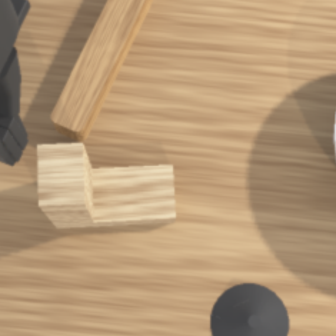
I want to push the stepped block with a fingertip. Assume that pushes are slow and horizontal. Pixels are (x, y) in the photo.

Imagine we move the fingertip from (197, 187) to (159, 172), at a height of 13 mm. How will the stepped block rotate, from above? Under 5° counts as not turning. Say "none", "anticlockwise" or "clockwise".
anticlockwise
